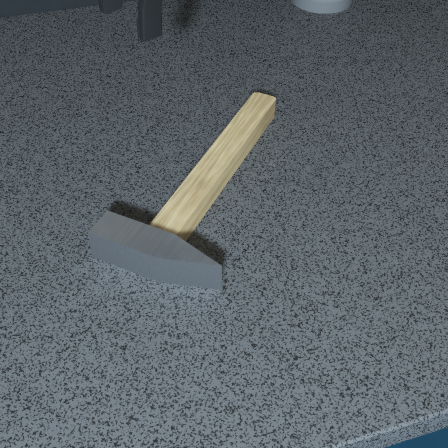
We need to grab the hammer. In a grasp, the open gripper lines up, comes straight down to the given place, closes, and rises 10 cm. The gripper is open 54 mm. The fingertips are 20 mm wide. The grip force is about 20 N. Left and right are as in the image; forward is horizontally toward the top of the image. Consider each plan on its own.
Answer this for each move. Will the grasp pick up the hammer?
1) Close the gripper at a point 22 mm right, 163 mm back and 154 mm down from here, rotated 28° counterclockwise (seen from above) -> No
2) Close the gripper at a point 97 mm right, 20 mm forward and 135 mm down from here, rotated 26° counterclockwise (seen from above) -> No
